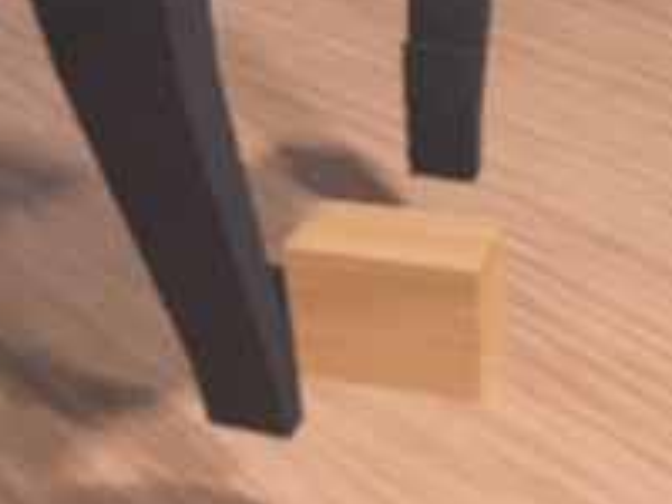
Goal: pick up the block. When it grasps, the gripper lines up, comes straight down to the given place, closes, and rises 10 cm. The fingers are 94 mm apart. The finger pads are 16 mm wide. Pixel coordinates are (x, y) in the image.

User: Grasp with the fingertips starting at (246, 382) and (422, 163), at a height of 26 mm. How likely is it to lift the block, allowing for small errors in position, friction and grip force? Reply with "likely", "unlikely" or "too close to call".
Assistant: likely
